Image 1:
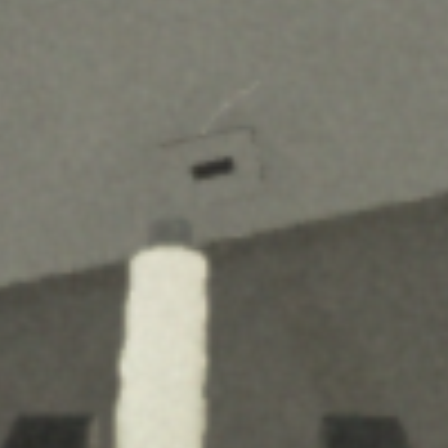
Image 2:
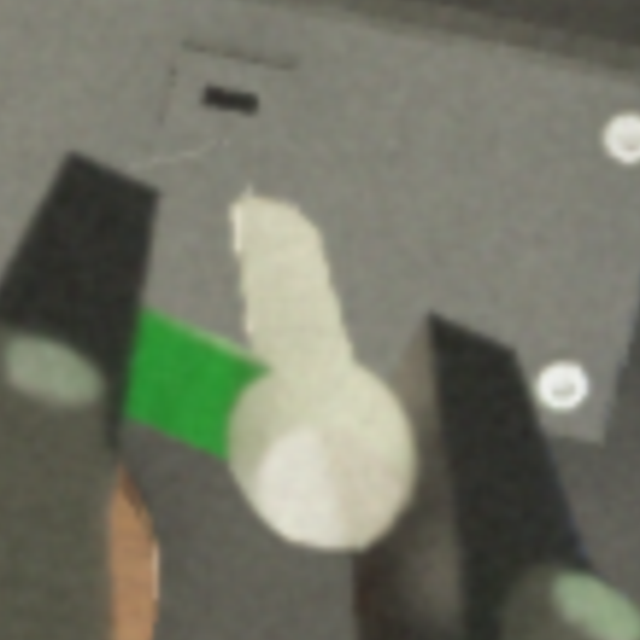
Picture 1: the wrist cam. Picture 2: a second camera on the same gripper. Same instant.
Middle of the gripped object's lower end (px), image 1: (171, 221)
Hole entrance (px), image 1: (212, 169)
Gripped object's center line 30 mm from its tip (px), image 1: (163, 372)
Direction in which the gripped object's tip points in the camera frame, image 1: [0.00, -0.42, 0.91]
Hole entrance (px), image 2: (229, 100)
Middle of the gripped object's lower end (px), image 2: (269, 196)
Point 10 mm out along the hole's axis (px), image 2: (230, 132)
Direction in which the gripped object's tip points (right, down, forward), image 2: [-0.05, -0.13, 0.99]
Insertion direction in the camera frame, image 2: [-0.02, -0.20, 0.98]
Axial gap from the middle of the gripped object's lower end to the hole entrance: 19 mm
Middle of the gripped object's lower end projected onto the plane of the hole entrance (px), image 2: (265, 129)
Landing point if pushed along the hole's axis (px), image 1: (177, 159)

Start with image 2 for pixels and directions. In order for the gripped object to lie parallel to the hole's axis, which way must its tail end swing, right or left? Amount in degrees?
Left, 2°

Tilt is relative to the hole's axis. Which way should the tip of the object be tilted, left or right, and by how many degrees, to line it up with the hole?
Right, 2 degrees

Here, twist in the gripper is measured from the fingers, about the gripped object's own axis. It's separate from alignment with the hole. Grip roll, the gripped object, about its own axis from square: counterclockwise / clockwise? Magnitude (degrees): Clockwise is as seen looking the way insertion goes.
Unclear from this view: probably between 16° clockwise and 12° counterclockwise. A closer look or another angle would help.

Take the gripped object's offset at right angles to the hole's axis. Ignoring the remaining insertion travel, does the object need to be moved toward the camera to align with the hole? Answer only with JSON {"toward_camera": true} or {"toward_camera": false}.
{"toward_camera": true}

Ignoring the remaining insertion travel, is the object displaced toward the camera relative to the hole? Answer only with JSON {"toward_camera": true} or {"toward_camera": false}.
{"toward_camera": false}

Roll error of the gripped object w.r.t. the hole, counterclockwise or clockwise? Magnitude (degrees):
Hard to tell from this view: somewhere between 22° clockwise and 6° counterclockwise. A closer look or another angle would help.

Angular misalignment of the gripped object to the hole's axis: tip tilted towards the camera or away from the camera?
Away

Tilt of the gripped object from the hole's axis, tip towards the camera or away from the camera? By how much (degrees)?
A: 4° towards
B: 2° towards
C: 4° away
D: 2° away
C
